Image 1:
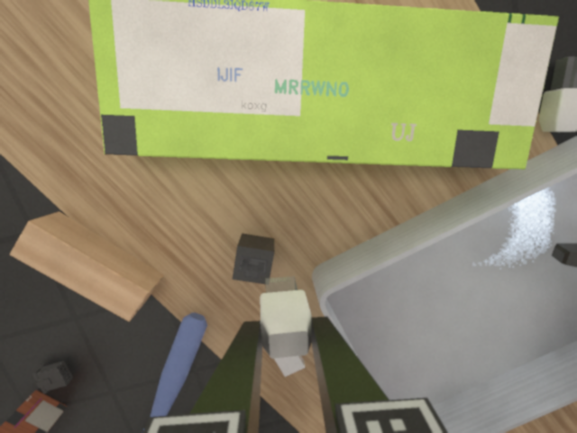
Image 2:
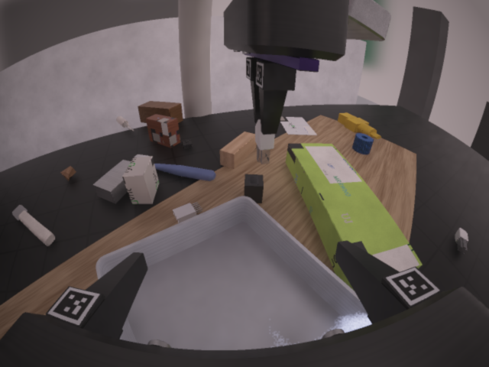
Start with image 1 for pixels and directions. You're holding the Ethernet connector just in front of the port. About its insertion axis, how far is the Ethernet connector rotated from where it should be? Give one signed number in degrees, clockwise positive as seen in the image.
-13°
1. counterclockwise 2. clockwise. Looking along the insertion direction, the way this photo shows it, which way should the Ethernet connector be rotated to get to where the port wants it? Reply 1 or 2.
2
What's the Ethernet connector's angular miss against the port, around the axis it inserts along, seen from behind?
13 degrees counterclockwise
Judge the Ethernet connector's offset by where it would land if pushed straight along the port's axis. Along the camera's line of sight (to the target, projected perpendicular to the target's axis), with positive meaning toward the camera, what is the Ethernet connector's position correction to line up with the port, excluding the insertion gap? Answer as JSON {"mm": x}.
{"mm": -5}
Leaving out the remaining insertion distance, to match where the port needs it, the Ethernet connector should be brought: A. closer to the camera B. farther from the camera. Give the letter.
B
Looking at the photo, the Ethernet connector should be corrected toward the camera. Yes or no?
No
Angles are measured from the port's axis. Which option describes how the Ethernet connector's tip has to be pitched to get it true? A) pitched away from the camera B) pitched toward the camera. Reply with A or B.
A
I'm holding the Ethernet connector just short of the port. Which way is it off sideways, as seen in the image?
Right.
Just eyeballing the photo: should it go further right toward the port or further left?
It should go further left.
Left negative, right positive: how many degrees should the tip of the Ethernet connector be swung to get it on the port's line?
3°
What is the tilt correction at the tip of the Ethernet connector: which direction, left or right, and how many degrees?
Right, 3°
